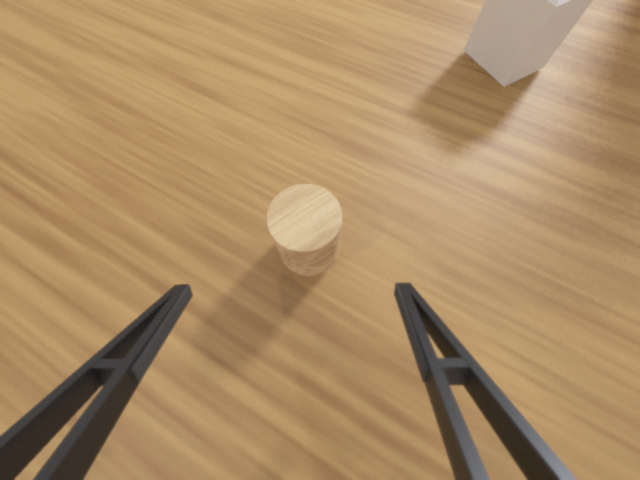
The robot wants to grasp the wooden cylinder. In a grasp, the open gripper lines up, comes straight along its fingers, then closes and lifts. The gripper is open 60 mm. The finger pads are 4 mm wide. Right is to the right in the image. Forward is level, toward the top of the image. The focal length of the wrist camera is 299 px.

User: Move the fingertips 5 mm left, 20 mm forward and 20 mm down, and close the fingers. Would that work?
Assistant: No
